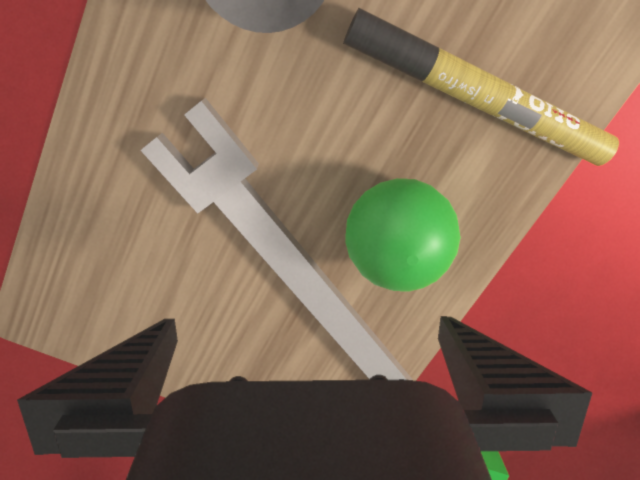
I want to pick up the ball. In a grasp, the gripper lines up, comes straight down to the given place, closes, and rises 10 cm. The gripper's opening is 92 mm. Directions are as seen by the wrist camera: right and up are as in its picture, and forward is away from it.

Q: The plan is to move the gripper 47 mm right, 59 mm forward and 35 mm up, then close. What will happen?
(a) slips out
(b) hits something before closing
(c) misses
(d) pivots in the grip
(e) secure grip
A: e
